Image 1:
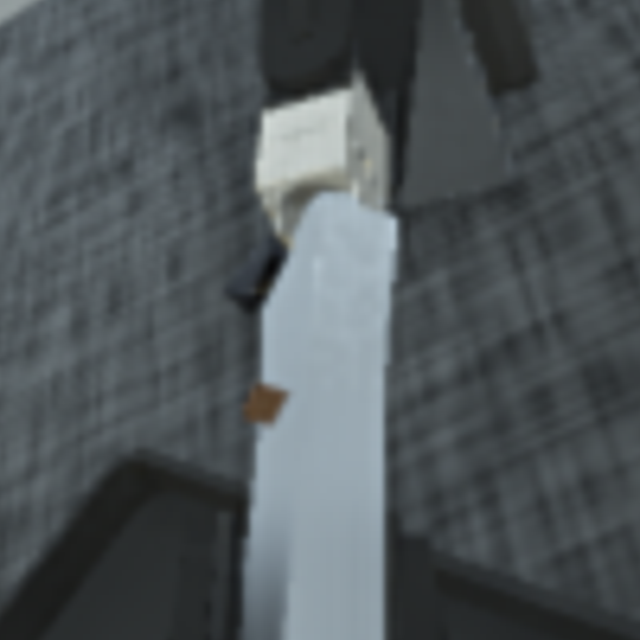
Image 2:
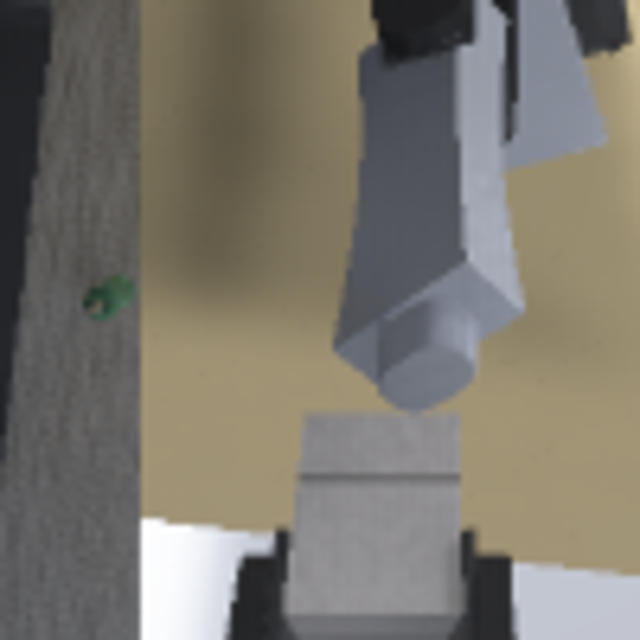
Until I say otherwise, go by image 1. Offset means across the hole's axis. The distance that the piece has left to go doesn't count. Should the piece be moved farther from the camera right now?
Yes
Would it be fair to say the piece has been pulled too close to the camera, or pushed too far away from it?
pulled
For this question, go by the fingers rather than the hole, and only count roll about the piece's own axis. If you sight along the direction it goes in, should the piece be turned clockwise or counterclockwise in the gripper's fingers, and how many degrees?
Counterclockwise, 22 degrees
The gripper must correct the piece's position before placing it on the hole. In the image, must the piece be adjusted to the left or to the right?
To the left
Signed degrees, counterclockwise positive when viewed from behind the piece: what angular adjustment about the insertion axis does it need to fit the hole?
+41
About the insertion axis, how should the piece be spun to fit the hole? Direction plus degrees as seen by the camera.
CCW 41°
